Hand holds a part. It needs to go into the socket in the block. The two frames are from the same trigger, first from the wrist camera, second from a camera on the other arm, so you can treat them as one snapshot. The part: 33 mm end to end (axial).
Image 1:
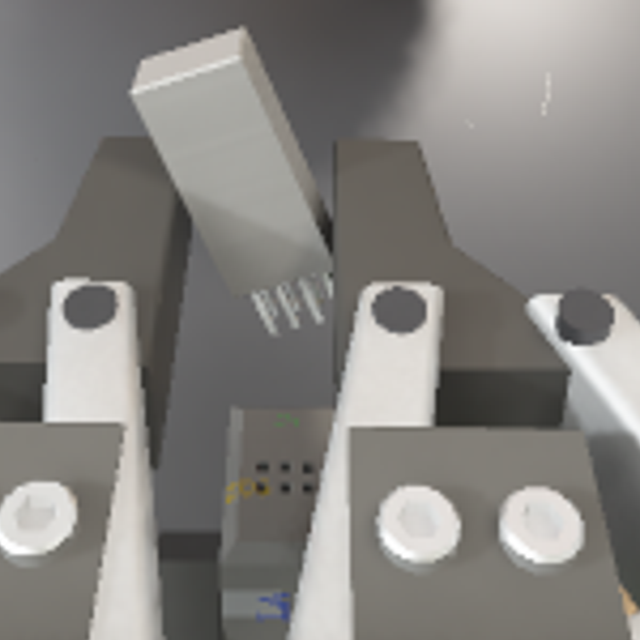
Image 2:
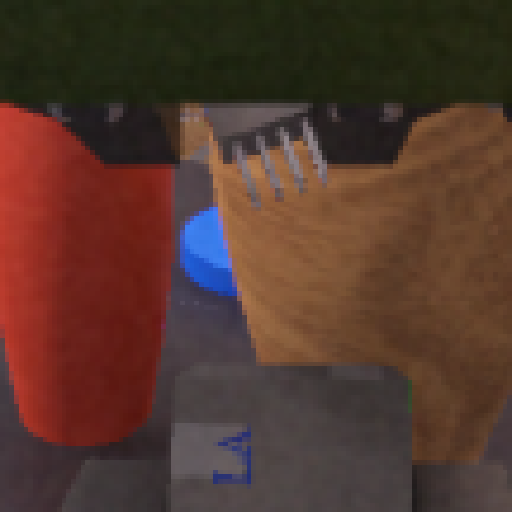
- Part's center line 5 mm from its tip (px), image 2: [275, 150]
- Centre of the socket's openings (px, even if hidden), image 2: [271, 379]
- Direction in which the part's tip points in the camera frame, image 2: [0.34, 0.87, -0.36]
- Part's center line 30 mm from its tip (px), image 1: [198, 81]
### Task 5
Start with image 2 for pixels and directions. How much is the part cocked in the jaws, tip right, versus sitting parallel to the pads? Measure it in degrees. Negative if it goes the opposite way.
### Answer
21
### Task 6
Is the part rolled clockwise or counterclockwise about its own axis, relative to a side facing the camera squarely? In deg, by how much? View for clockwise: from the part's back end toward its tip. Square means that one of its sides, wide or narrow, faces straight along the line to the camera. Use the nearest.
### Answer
Unclear from this view: probably between 15 degrees clockwise and 13 degrees counterclockwise. I'd look again from closer, or from another side.
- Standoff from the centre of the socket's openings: 21.0 mm
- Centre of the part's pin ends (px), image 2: [290, 190]
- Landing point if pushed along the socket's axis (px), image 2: [286, 387]
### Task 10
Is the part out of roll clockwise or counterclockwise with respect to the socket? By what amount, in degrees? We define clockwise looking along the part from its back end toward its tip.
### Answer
Clockwise, 1 degree
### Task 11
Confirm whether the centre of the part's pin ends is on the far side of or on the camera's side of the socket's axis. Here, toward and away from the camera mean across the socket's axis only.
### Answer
Far side
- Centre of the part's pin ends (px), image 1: [309, 313]
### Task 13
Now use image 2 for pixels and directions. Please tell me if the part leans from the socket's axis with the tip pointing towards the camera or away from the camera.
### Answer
Towards
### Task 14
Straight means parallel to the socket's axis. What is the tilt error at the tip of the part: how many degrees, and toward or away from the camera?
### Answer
6° toward the camera
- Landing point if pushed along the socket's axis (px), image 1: [308, 447]
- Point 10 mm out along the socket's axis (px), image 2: [273, 281]
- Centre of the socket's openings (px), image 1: [296, 477]
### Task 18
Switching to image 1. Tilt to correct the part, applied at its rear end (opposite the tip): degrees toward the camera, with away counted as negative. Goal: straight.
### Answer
5°
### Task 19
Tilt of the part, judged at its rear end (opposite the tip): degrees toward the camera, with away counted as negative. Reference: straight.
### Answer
-5°
